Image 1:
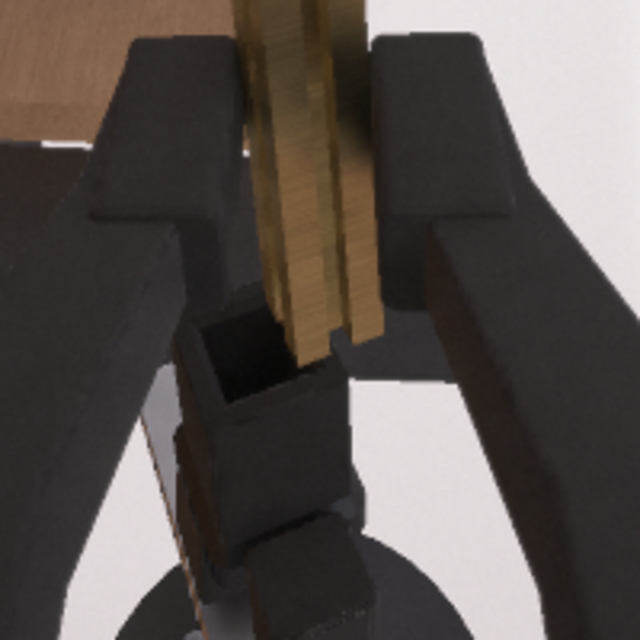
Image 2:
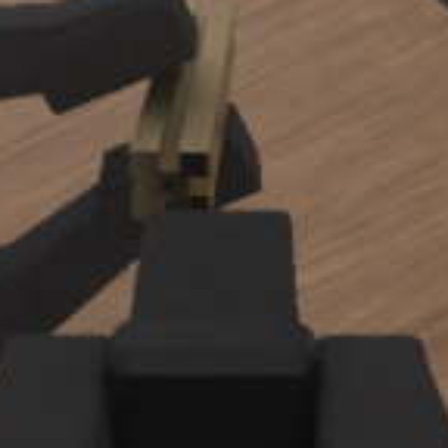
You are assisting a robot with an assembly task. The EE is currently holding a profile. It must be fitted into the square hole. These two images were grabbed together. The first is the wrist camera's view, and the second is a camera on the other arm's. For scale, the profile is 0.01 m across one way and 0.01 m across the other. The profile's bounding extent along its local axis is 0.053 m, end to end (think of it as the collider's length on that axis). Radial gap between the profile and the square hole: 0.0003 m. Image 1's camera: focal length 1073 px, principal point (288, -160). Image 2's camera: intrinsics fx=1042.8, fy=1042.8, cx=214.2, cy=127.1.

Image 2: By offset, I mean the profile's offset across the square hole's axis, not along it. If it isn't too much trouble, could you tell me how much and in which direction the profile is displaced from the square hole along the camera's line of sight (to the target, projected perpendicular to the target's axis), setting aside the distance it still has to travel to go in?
5.8 mm toward the camera
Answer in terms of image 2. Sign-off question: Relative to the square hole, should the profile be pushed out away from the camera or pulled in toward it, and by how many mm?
Out away from the camera, 5.8 mm
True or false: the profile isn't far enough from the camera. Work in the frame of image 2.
True
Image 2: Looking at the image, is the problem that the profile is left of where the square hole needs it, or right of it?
It's left of it.
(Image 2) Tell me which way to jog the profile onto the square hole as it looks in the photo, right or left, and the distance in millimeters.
Right, 6.9 millimeters
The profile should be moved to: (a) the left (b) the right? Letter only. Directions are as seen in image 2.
b
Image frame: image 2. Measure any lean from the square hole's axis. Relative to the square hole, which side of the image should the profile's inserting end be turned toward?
Right
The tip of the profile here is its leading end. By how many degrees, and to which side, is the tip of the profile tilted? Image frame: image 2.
3° to the left
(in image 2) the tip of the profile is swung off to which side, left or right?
left
